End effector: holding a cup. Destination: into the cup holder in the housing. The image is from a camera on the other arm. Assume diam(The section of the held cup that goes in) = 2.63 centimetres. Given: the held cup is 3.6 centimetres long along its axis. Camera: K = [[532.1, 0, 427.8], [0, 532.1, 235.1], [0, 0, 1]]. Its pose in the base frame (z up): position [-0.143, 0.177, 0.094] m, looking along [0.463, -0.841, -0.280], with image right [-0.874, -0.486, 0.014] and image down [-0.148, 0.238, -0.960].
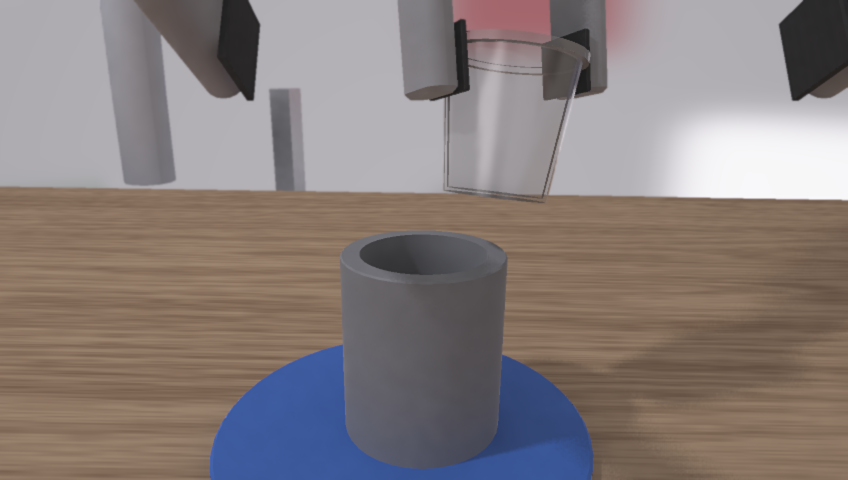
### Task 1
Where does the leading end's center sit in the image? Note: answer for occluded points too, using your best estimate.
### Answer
[493, 196]
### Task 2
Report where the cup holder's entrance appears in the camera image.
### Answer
[423, 252]
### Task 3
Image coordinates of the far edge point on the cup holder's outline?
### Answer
[428, 234]
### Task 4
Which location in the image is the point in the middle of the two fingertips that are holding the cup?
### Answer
[510, 96]
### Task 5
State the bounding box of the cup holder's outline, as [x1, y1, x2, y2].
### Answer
[359, 234, 488, 274]
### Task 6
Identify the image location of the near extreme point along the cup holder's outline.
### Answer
[418, 274]
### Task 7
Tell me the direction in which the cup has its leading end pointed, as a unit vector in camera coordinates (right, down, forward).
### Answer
[-0.12, 0.99, 0.12]
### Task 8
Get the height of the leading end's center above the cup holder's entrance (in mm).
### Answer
14 mm
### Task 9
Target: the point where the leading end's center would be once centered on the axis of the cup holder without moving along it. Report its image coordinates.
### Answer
[424, 197]
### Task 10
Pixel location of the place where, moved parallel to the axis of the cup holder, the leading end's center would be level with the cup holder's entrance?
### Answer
[491, 249]
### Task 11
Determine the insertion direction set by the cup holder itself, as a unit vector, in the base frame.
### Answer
[0.00, 0.00, -1.00]
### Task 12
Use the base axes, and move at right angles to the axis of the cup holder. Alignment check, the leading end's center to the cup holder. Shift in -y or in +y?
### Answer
+y
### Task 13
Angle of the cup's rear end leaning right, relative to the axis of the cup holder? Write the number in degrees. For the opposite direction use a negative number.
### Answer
5.4
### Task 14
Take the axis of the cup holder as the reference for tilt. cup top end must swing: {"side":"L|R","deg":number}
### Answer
{"side":"L","deg":5.4}
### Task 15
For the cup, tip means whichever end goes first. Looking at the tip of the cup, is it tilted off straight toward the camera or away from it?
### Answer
Toward
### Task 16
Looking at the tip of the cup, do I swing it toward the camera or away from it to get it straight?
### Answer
Away
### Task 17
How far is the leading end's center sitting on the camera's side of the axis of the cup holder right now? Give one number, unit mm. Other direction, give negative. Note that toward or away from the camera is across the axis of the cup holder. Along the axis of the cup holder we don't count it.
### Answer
-4
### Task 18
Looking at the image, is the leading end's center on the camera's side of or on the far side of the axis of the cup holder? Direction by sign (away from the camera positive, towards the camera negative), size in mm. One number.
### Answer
4
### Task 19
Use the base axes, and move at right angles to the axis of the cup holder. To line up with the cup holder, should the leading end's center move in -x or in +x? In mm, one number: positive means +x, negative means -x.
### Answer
14
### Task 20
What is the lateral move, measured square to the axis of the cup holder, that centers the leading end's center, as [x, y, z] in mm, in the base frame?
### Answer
[13.8, 11.2, 0.0]
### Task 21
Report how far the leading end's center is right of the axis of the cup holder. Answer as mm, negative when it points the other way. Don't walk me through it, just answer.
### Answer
17
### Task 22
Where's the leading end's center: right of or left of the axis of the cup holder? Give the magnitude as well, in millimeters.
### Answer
right, 17 mm
